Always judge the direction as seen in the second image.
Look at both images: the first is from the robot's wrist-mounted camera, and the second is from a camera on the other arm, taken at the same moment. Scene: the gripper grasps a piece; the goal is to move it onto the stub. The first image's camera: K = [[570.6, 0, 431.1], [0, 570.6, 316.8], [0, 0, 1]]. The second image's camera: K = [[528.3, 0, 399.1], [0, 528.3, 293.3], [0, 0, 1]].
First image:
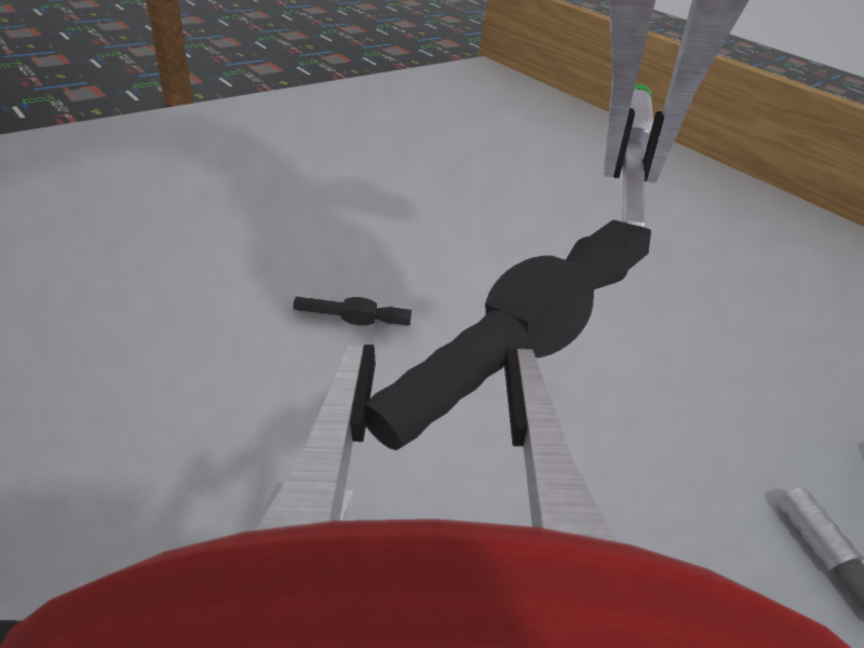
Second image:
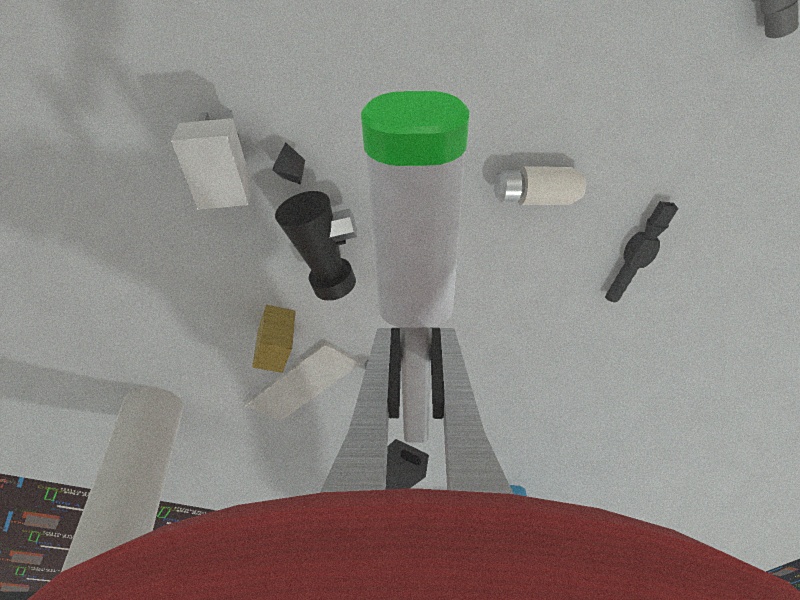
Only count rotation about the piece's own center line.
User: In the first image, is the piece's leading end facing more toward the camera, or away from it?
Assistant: away

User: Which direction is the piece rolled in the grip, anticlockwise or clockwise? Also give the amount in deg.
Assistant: clockwise, 9.2°
